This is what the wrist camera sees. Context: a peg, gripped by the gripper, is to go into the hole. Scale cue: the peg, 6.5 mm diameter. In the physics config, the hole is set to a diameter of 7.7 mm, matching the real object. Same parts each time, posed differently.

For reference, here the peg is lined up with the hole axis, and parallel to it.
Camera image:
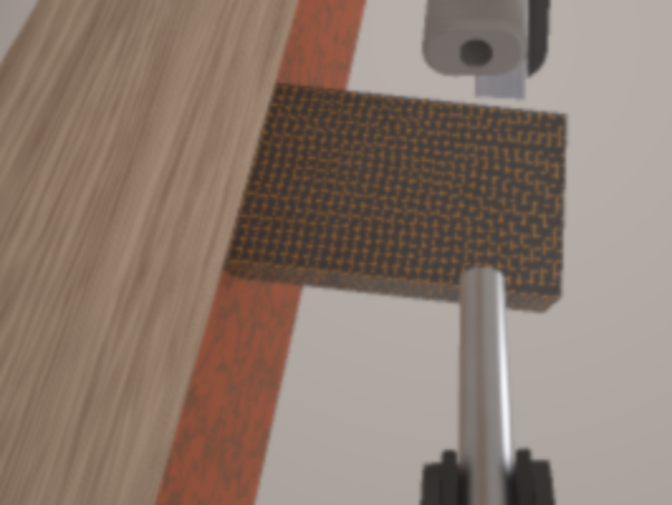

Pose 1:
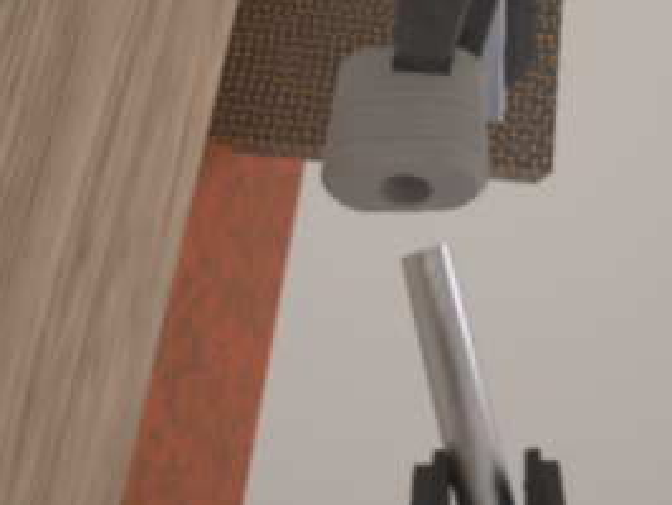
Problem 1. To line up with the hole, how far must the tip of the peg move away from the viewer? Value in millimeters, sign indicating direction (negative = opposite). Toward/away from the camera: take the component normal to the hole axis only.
+2.0
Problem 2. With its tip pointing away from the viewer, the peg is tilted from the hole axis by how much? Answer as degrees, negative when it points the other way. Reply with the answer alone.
-20
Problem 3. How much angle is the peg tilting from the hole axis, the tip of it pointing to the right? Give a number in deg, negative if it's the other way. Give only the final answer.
-17
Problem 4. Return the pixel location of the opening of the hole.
(405, 190)
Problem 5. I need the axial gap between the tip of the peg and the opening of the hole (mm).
10.4 mm
